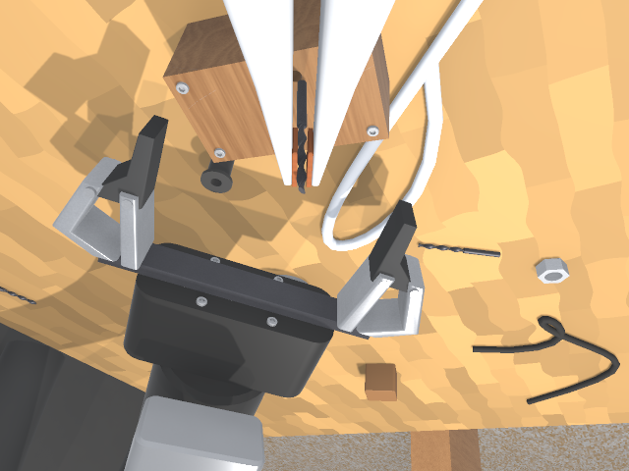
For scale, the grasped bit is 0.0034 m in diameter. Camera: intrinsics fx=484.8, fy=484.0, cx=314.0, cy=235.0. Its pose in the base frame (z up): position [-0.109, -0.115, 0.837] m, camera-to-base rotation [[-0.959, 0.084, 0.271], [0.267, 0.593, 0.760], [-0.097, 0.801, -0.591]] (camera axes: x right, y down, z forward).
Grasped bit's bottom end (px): (301, 83)
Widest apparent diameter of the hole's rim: 14 px
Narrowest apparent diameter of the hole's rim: 11 px
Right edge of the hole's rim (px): (301, 77)
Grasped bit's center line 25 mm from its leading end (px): (301, 130)
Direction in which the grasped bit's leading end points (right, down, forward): [-0.01, -0.80, 0.60]
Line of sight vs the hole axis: 36 deg
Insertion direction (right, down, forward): [0.10, -0.80, 0.59]
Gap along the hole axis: 1.4 mm
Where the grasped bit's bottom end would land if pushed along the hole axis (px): (302, 80)
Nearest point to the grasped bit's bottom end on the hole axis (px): (294, 78)
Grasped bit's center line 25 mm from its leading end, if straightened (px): (293, 130)
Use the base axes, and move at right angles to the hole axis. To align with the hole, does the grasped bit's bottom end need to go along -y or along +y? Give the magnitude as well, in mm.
2.3 mm -y
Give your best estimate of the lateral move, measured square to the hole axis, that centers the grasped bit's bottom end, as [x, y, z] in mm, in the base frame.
[2.0, -2.3, 0.0]
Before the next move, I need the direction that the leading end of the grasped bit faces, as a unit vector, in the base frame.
[0.11, -0.03, -0.99]
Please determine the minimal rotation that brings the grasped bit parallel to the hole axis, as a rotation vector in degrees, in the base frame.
[1, 6, 0]
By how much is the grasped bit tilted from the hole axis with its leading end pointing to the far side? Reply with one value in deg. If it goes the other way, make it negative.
+1
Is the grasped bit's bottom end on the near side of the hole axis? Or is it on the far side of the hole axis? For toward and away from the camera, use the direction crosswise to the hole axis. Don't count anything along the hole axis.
Far side
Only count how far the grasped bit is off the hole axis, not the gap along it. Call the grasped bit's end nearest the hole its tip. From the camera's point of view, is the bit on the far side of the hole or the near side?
The far side
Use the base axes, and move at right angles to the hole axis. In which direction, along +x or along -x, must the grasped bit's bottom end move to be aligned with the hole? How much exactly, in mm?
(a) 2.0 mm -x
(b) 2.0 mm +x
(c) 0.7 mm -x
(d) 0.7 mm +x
b
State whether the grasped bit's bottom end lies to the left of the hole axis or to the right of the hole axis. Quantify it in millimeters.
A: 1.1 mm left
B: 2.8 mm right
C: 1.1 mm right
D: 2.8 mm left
B
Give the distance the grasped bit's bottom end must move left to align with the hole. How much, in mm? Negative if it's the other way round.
+2.8
